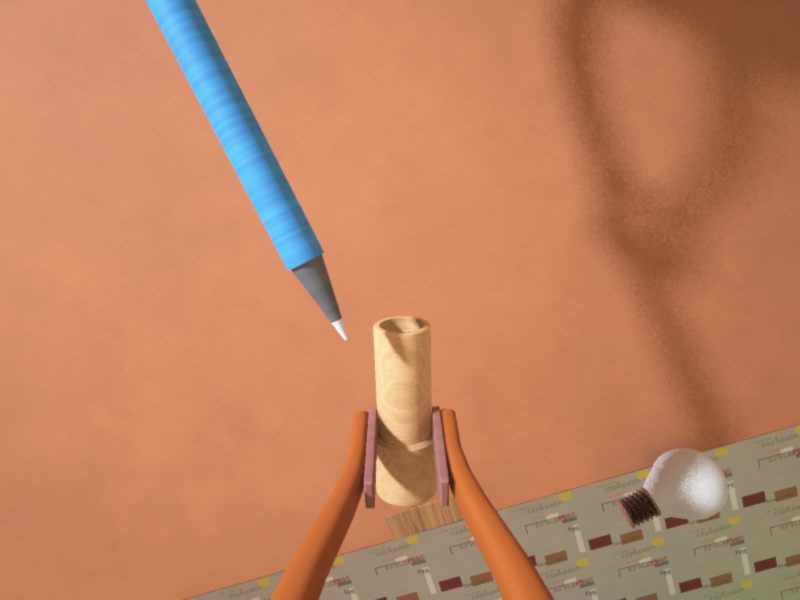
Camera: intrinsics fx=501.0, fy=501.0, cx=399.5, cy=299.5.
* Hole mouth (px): [401, 324]
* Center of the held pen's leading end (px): [346, 339]
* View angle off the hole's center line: 72°
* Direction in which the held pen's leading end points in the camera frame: [0.44, 0.89, 0.16]
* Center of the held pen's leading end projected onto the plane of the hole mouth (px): [347, 347]

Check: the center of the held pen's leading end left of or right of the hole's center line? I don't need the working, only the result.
Left

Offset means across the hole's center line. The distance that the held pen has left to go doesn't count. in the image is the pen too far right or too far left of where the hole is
too far left

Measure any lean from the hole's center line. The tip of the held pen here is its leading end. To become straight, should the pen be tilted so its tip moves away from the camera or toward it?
It should be tilted so its tip moves away from the camera.

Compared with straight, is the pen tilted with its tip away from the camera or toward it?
It's tilted with its tip toward the camera.

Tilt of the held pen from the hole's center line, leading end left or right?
Right

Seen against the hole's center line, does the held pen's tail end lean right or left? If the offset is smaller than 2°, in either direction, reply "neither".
Left

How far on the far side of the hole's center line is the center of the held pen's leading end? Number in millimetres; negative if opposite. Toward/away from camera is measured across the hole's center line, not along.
-18

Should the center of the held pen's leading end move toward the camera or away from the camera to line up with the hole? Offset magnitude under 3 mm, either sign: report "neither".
Away
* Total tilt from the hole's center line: 25°
